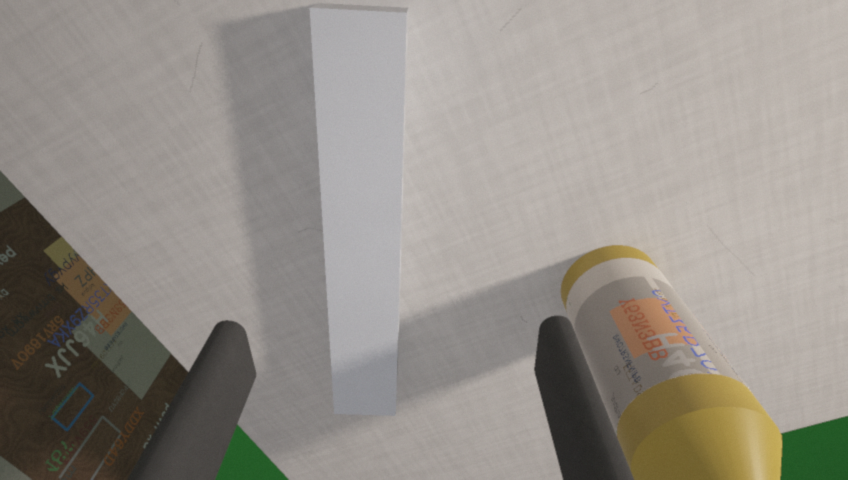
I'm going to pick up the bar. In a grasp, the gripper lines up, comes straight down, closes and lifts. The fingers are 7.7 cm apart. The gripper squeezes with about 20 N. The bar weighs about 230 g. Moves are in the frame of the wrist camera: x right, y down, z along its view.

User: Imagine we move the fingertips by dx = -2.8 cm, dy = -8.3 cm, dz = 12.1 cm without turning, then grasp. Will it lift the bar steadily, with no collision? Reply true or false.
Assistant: true

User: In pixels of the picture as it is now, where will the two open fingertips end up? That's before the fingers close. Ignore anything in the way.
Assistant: (279, 137) and (427, 134)

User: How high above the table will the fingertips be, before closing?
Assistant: 0.7 cm
